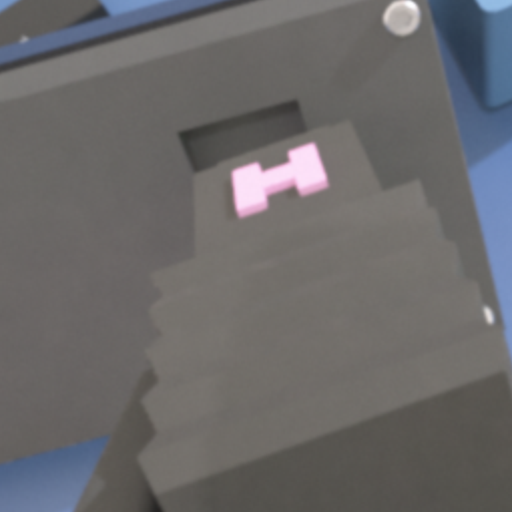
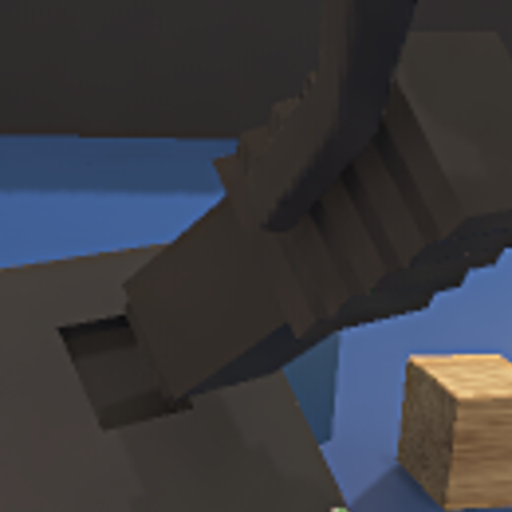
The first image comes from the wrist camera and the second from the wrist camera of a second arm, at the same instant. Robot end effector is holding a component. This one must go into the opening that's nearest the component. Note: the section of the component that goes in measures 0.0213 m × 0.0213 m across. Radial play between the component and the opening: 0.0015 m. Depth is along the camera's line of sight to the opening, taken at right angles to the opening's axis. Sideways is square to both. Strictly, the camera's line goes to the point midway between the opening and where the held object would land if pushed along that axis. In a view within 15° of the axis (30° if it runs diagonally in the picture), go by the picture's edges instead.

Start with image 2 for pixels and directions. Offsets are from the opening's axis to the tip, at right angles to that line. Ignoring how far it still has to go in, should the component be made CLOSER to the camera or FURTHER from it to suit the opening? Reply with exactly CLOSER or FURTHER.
CLOSER

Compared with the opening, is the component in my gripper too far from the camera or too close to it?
It's too far from the camera.

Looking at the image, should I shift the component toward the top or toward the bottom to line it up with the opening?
Shift it toward the top of the image.

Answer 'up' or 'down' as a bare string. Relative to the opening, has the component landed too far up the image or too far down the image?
down

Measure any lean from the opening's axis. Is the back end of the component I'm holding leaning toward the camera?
No.

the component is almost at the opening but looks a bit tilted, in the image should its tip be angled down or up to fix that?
its tip should be angled down.

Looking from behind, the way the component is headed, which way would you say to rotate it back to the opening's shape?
Clockwise.

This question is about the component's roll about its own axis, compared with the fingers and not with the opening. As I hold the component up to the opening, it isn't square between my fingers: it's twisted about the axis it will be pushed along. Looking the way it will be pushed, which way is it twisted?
Counterclockwise

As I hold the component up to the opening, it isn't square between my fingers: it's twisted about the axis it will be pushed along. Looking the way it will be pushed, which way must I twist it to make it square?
Clockwise
